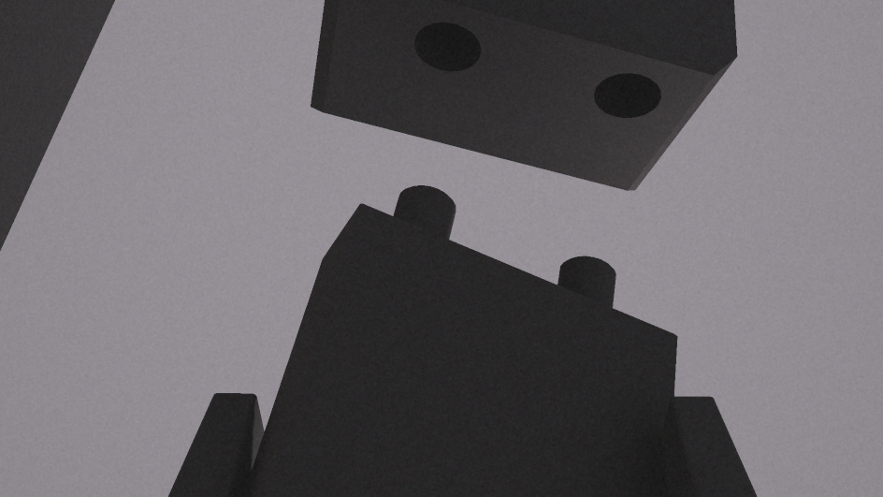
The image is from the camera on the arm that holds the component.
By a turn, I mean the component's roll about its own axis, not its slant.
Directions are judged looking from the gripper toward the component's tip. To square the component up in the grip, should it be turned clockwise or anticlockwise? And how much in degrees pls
Anticlockwise, 24.8 deg
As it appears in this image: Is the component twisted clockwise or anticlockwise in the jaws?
Clockwise
